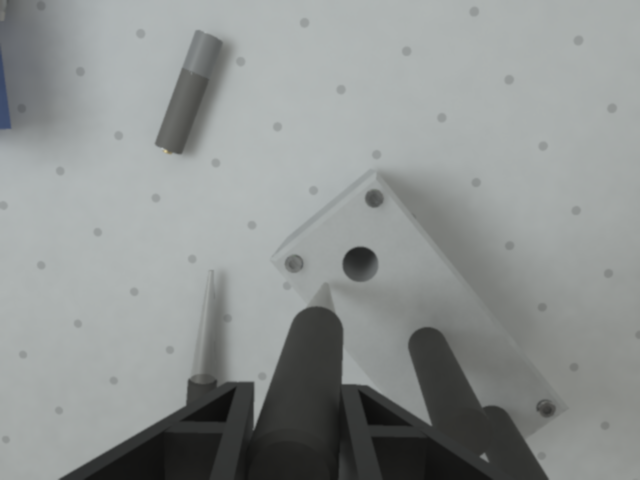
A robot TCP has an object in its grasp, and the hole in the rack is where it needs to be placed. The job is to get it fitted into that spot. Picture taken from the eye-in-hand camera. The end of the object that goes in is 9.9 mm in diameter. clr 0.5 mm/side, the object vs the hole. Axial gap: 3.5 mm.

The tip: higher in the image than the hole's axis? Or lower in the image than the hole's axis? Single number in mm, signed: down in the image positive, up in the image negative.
+6

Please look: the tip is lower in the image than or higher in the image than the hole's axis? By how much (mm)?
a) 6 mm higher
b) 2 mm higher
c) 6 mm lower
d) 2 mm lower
c

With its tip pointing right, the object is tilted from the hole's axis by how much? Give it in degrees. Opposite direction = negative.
0.0
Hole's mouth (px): (360, 264)
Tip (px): (325, 285)
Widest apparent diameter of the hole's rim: 36 px
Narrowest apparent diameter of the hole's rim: 35 px
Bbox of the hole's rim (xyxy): [342, 246, 378, 282]
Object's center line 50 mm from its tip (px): (315, 340)
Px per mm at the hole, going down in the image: 3.3
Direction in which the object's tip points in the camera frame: [0.05, -0.14, 0.99]
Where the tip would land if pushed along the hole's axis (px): (325, 282)
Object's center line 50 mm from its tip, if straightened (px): (315, 340)
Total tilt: 0.0°
